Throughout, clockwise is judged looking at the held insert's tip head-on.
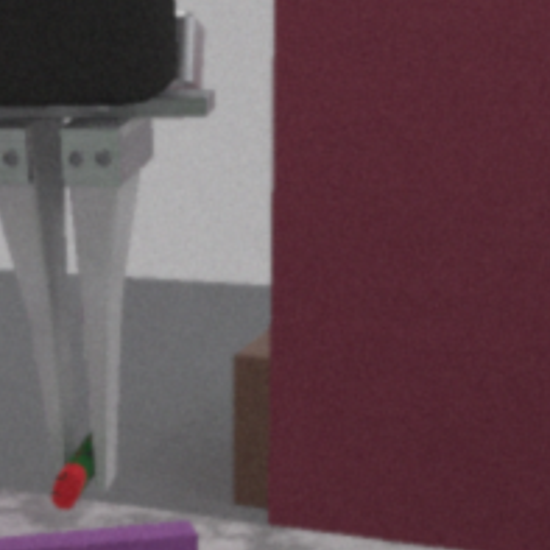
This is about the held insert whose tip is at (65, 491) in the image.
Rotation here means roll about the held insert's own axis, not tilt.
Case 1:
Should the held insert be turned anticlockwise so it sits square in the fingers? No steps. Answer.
yes
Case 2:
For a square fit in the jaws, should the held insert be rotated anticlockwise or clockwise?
anticlockwise
